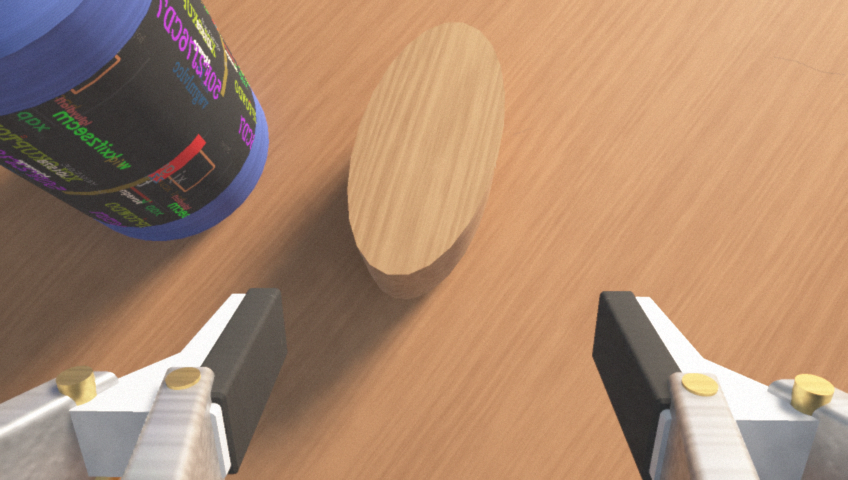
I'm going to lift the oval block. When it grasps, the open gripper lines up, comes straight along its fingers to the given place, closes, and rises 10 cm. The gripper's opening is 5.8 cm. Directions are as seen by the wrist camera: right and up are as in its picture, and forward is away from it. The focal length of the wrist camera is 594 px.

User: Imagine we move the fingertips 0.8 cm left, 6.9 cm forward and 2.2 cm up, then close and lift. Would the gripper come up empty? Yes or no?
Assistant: No
